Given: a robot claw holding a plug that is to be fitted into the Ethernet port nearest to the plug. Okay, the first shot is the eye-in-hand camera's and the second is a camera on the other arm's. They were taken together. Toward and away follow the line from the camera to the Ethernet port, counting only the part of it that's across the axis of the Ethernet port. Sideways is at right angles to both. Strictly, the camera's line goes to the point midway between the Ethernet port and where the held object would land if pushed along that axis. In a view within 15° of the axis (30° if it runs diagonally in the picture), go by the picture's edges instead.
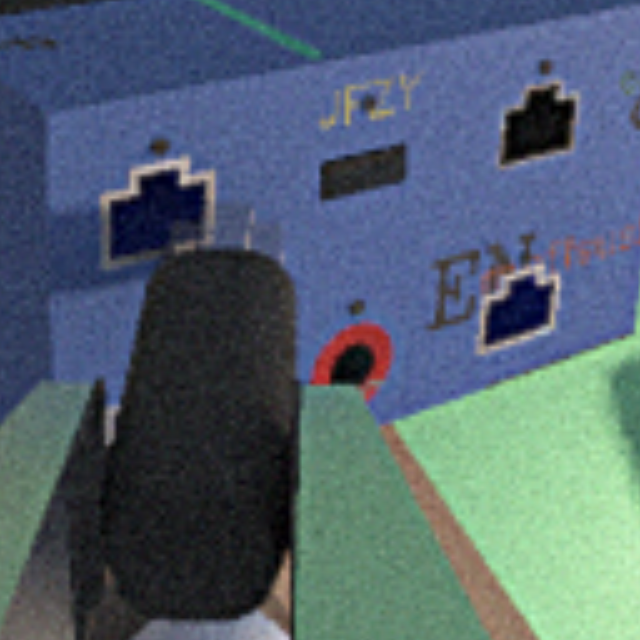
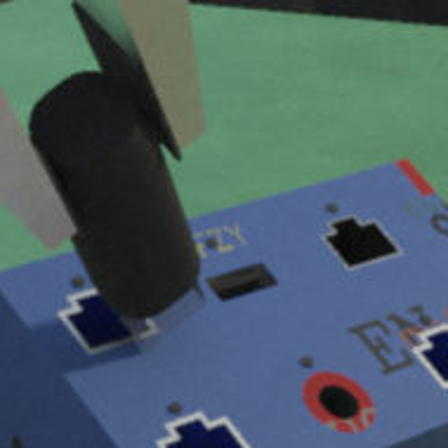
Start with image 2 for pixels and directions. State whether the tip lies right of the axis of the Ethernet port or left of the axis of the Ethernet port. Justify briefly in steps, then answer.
Tip at x=164, y=313, Ethernet port at x=109, y=322
Gap along the axis ≈ 3.4 mm
Pushed straight in, it lands at x=157, y=328
Its miss has a component of 46.0 px right
Scale that way ≈ 6.6 px/mm
Offset = 46.0 / 6.6 = 7.0 mm
=> right
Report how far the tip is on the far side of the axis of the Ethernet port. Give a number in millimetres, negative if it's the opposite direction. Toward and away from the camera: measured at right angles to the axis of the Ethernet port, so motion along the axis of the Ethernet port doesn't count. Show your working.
Image 2: tip at x=164, y=313, Ethernet port at x=109, y=322
Image 1: tip at x=229, y=248, Ethernet port at x=158, y=219
Let g be the gap along the axis, d the offset away from image 2's camera, and s the offset to the right in image 2
s ≈ 7.0 mm
In image 2 it looks 4.8 mm out along the axis: 0.73 g + 0.69 d - 0.01 s = 4.8
In image 1 it looks -2.2 mm across the axis (down is positive): -0.98 d + 0.18 s = -2.2
Solving: g = 3.3 mm, d = 3.5 mm
=> +3.5
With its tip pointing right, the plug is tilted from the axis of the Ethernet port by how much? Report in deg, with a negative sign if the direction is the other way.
+20
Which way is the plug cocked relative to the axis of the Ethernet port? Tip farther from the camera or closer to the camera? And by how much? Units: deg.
farther, 29°
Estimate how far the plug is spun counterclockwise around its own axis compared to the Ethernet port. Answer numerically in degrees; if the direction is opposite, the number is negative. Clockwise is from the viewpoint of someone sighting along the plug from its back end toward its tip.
+2
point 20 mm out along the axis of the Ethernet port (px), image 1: x=259, y=295
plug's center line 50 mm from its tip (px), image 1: x=197, y=510
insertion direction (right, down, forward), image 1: [-0.57, -0.28, 0.77]
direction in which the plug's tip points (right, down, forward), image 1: [0.00, -0.30, 0.95]
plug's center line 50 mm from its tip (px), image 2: x=94, y=147
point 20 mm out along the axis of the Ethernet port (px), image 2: x=151, y=230
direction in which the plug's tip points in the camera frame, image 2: [0.13, 0.28, 0.95]
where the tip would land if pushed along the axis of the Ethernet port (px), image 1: x=213, y=236
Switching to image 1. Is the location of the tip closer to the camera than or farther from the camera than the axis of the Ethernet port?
farther
